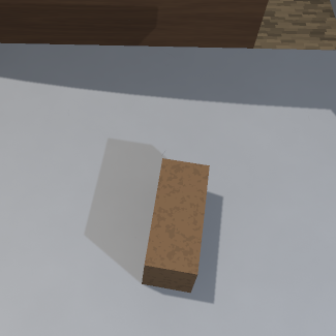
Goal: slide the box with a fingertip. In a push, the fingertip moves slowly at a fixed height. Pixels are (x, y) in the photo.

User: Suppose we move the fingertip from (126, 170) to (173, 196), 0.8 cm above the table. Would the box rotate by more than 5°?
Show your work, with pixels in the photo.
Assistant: In the photo, it goes mostly right.
The center of mass is at (176, 223). Projected to the push's height, it's at (175, 228).
The push's line passes above the center of mass.
Pushing right, above the center of mass, turns it clockwise.
Answer: Yes
